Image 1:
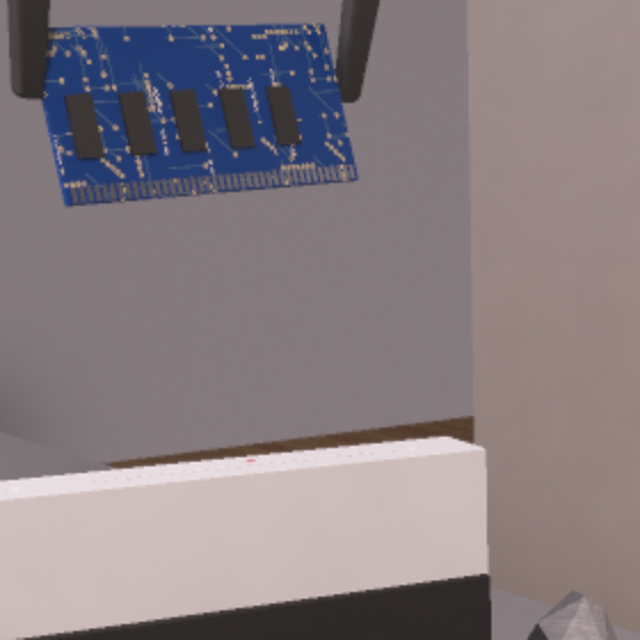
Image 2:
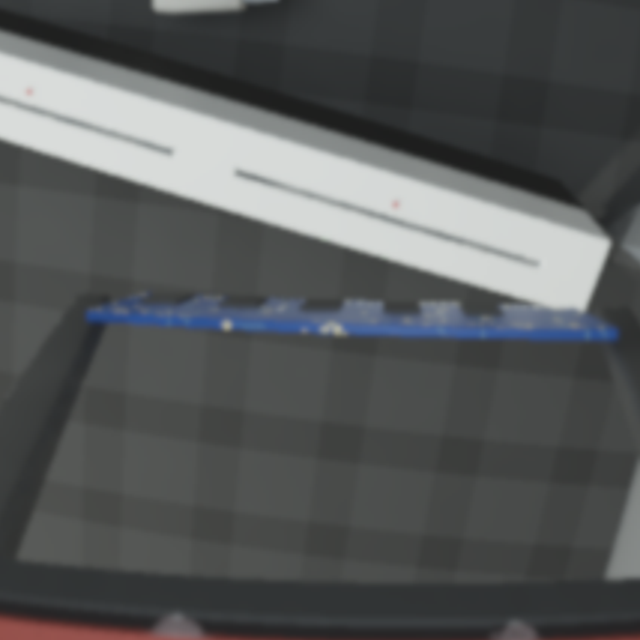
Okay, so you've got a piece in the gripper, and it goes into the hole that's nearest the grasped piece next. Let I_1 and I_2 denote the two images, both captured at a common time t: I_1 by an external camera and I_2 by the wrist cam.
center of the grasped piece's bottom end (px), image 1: [221, 192]
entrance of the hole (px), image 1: [256, 464]
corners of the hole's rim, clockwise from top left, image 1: [92, 480], [404, 448], [408, 449], [94, 481]
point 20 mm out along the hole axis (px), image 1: [253, 382]
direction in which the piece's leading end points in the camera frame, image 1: [0.21, 0.98, 0.00]
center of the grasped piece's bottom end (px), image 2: [359, 305]
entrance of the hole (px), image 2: [390, 219]
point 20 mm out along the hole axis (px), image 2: [392, 240]
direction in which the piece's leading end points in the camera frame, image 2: [0.04, 0.03, 1.00]
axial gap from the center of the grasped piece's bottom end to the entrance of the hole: 66 mm
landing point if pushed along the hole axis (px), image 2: [361, 219]
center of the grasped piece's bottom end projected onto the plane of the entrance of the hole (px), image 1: [231, 468]

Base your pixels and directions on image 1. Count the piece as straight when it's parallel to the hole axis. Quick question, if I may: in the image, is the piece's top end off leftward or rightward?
It is off 10° leftward.

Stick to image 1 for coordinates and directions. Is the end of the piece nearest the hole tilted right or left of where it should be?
right

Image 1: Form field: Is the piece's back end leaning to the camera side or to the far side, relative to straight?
The back end leans 10° to the far side.

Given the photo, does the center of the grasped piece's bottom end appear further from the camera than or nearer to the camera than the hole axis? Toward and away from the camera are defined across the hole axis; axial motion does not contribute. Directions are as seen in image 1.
nearer

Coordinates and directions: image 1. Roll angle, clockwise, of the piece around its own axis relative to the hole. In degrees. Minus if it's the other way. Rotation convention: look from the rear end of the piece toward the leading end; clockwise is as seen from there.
-16

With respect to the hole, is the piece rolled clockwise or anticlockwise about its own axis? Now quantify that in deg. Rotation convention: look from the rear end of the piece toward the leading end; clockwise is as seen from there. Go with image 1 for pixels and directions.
16 degrees anticlockwise

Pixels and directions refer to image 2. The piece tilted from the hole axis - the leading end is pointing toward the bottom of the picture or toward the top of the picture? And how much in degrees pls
14 degrees down

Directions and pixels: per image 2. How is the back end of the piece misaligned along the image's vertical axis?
Tilted up
